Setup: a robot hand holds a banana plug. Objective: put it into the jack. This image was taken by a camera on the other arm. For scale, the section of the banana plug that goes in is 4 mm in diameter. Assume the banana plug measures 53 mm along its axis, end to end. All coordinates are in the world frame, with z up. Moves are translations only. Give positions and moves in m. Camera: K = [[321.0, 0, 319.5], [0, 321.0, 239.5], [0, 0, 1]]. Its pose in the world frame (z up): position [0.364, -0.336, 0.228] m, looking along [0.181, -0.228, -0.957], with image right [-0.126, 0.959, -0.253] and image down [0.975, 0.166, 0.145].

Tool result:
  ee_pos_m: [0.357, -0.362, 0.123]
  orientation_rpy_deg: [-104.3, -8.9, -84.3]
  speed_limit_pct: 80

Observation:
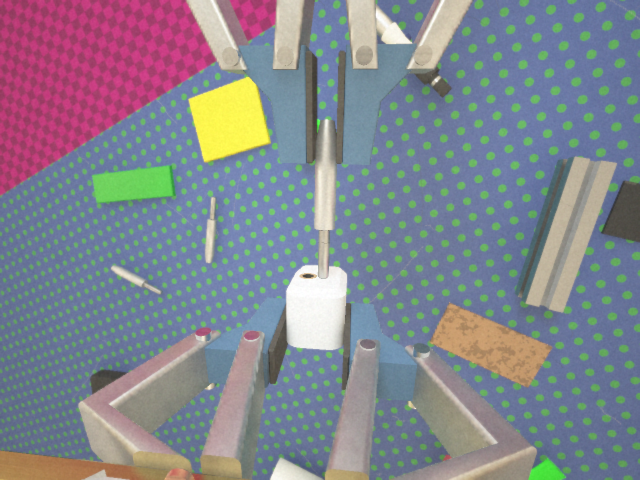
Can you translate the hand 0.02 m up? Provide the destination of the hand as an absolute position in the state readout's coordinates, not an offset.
[0.357, -0.362, 0.143]
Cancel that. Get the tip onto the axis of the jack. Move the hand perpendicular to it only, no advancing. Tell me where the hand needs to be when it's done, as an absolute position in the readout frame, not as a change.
[0.357, -0.368, 0.123]
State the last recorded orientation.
[-104.3, -8.9, -84.3]
